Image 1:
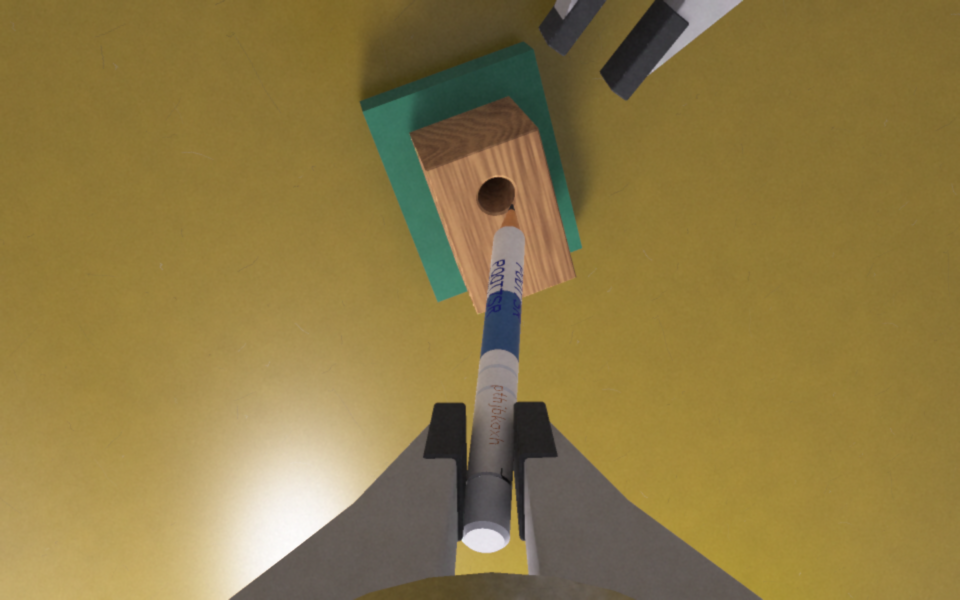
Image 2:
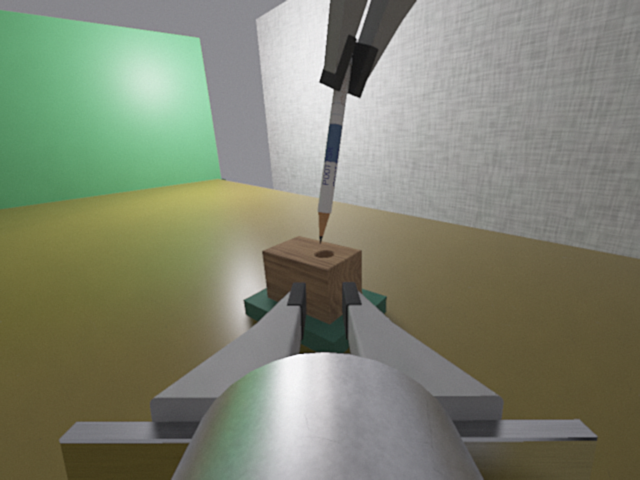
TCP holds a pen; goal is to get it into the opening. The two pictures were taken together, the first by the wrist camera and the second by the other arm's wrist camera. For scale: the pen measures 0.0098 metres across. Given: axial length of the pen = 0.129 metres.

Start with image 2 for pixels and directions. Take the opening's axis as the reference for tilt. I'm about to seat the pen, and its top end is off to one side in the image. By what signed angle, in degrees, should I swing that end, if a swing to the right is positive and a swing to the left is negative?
-10.5°
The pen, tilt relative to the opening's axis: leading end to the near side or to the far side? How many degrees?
14.6° to the near side
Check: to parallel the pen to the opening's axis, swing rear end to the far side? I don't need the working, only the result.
No
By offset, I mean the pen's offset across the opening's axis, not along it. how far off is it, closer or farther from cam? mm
closer, 1.6 mm
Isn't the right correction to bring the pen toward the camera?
No
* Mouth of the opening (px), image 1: (497, 195)
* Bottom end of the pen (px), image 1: (512, 205)
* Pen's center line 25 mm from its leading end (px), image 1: (508, 246)
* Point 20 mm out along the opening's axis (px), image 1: (511, 220)
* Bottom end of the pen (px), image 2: (320, 243)
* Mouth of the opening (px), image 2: (324, 254)
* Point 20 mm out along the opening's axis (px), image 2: (323, 226)
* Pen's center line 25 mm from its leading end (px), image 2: (325, 206)
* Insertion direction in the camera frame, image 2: [0.05, 0.94, 0.33]
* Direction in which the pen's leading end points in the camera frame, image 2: [-0.13, 0.99, 0.08]
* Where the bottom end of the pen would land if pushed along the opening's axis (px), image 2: (320, 255)
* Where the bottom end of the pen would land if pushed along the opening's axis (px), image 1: (505, 195)
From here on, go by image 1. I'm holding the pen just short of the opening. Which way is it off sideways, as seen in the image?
Right.
